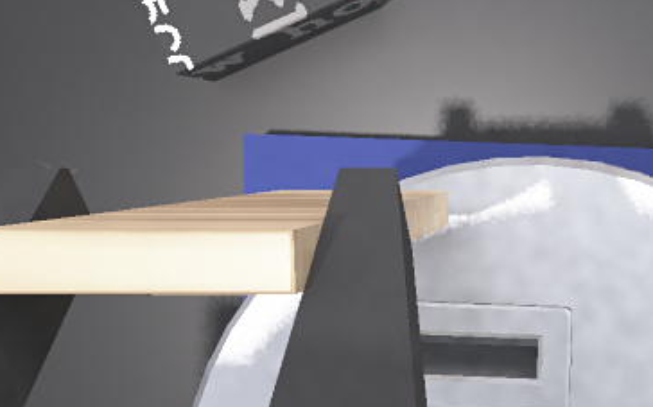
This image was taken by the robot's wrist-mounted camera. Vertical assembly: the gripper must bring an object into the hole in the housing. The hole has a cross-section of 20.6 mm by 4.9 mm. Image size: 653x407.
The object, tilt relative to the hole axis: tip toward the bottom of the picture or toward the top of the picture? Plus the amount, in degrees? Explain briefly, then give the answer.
Tip at (363,207)
50 mm back along its center line: (201,246)
If it were straight, that would be at (189,235)
The difference has a component of 11.0 px toward the bottom of the picture
At about 14.21 px/mm, that's 11.0 / 14.21 = 0.8 mm
Its tail end leans asin(0.8 / 50) = 1° that way, so its tip points toward the top of the picture
=> 1° up

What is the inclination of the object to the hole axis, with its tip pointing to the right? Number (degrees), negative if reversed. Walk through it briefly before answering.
Tip at (363,207)
50 mm back along its center line: (201,246)
If it were straight, that would be at (189,235)
The difference has a component of 11.2 px to the right
At about 14.1 px/mm, that's 11.2 / 14.1 = 0.8 mm
Its tail end leans asin(0.8 / 50) = 1° that way, so its tip points to the left
=> -1

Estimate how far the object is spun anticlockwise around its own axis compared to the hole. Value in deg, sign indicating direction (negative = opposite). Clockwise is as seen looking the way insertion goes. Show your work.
Across its tip, its midline runs from (362,190) to (363,224)
Matched to the hole, that would run from (363,190) to (363,224)
So it's rolled about 2° anticlockwise
=> 2

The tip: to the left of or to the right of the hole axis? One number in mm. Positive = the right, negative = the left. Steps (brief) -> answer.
Tip at (363,207), hole at (453,356)
Gap along the axis ≈ 6.3 mm
Pushed straight in, it lands at (376,205)
Its miss has a component of 74.7 px to the left
Scale that way ≈ 8.2 px/mm
Offset = 74.7 / 8.2 = 9.1 mm
=> -9.1

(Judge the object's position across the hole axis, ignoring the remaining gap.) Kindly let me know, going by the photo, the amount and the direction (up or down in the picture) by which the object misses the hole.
Up, 18.4 mm

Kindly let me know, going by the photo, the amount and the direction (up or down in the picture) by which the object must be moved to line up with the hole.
Down, 18.4 mm
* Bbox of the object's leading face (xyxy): [278, 190, 448, 224]
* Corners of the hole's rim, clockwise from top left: (369,333), (537,340), (536,380), (368,373)
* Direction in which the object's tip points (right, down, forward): [0.01, -0.10, 0.99]
